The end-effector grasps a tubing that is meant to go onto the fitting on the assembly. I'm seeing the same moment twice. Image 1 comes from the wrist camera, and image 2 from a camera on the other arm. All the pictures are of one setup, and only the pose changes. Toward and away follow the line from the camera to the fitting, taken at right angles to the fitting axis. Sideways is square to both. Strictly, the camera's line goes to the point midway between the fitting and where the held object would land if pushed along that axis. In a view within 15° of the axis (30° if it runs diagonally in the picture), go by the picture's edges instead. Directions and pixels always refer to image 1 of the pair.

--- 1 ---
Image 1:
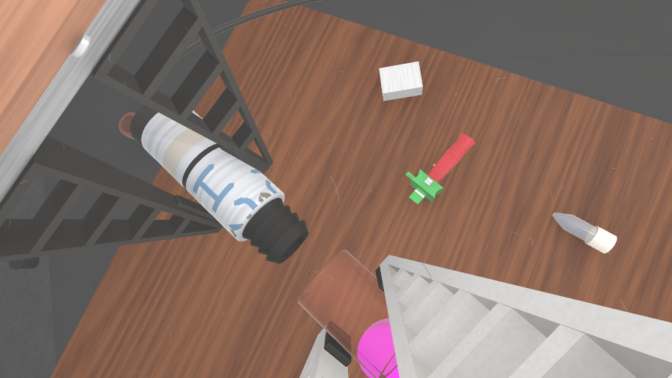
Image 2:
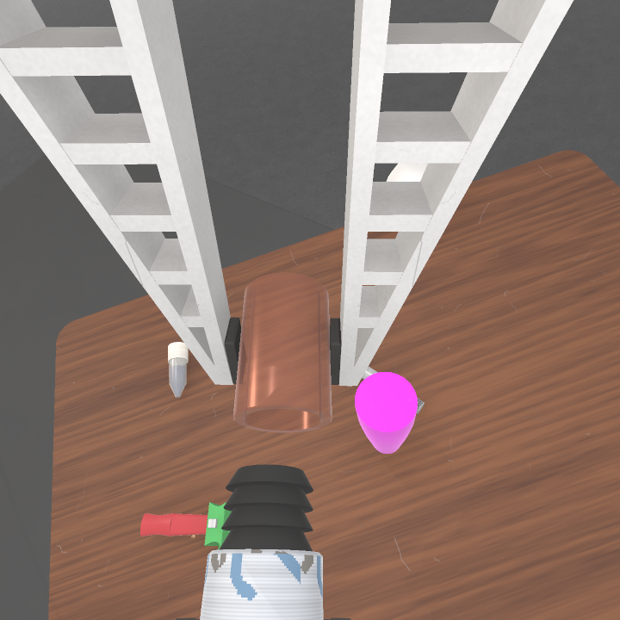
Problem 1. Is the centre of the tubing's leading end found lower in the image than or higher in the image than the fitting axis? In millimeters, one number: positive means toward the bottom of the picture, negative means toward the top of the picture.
0
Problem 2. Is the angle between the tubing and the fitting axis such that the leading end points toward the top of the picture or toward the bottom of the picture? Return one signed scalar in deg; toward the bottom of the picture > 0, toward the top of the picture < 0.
0.0
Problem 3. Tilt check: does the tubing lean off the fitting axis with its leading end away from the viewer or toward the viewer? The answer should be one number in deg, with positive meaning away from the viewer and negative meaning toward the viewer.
2.4
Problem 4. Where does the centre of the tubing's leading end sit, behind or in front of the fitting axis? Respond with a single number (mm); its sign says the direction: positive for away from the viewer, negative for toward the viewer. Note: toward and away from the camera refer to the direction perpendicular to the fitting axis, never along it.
5
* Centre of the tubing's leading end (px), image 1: [321, 275]
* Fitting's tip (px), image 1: [293, 247]
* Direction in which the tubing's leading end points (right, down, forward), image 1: [-0.73, -0.63, 0.25]
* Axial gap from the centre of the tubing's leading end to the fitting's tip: 12 mm

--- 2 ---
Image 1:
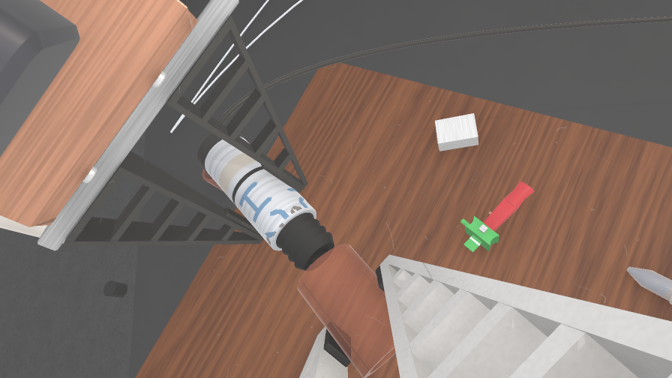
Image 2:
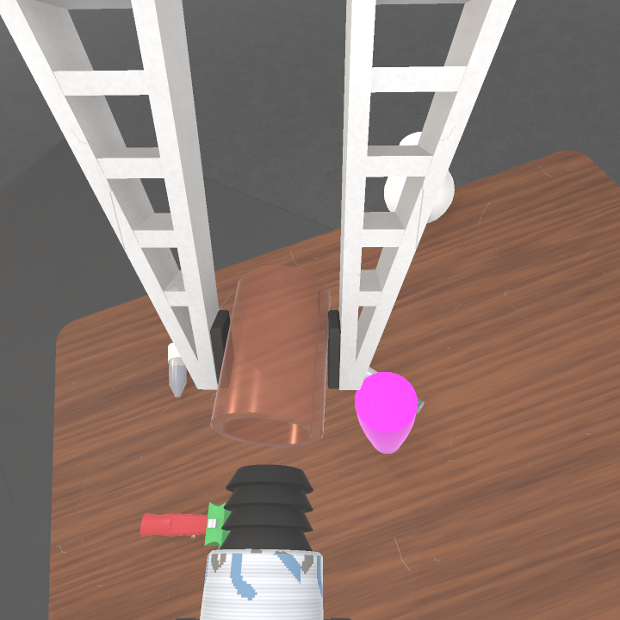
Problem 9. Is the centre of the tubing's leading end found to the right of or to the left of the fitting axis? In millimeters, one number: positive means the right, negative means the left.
-1
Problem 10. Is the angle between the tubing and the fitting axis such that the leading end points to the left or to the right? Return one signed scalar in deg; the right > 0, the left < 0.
3.3
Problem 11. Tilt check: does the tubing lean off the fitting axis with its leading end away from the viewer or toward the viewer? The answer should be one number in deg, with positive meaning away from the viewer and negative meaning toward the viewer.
-0.6
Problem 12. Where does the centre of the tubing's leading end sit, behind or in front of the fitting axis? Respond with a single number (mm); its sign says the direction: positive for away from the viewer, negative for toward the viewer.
-6
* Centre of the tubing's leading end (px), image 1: [324, 267]
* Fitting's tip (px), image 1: [319, 257]
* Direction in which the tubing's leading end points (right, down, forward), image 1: [-0.61, -0.66, 0.44]
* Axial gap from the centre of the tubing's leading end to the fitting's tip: 6 mm
